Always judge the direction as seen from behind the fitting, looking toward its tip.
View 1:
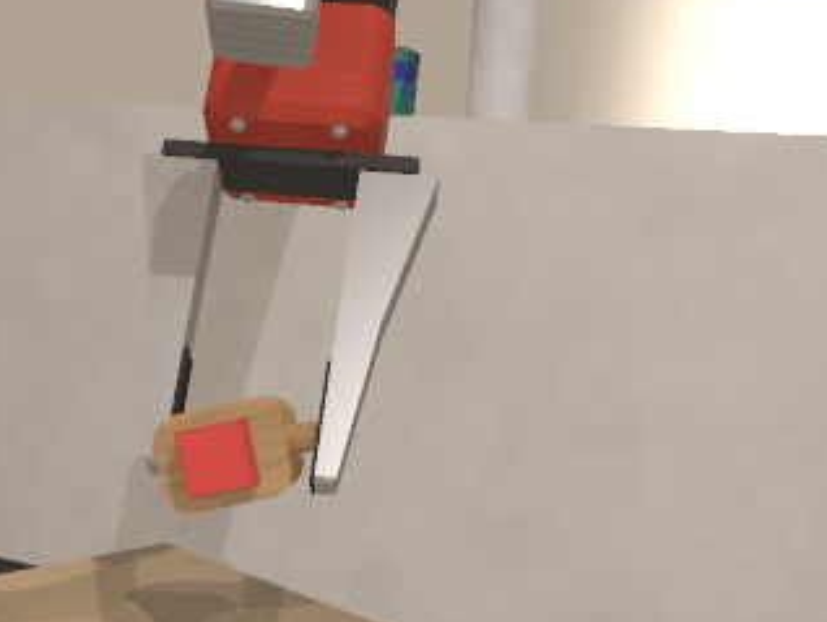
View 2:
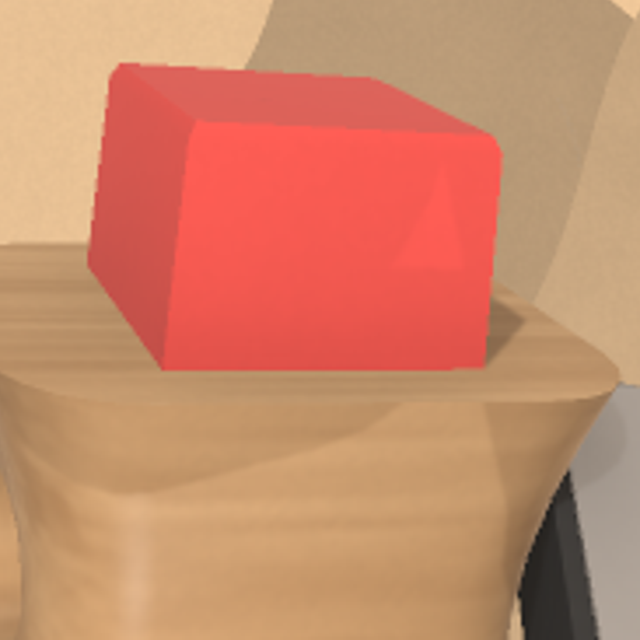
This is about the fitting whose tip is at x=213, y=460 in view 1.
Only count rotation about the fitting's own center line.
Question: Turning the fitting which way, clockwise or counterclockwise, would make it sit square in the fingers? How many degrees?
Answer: 18° counterclockwise
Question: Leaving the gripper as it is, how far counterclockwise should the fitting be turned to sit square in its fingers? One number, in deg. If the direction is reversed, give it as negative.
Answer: +18
